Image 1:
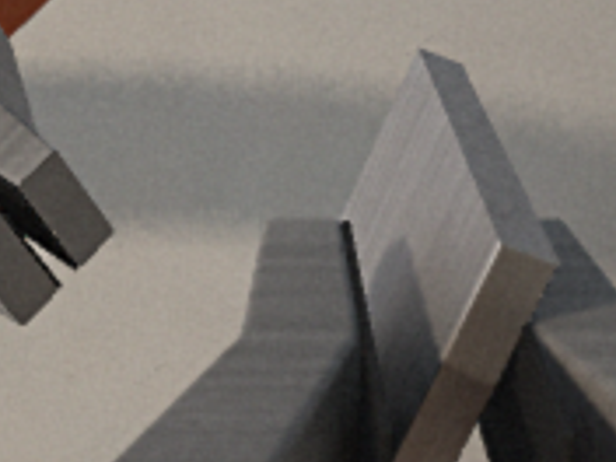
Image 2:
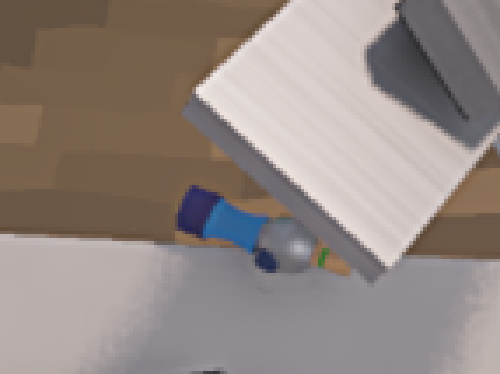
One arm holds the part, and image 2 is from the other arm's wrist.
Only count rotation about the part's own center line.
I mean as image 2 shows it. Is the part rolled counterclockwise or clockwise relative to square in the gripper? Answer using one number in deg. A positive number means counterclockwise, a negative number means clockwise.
21.3
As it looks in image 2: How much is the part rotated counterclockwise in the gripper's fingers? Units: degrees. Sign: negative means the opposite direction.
21.3
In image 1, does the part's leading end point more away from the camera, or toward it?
away
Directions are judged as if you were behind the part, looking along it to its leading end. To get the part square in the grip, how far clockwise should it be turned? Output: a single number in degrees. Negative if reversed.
-21.3
